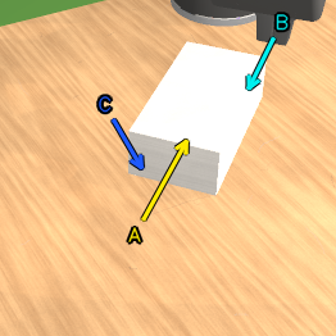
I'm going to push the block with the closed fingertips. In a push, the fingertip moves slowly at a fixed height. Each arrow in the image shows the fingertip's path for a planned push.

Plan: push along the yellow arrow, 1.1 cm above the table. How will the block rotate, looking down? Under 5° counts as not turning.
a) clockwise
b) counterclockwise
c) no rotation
c
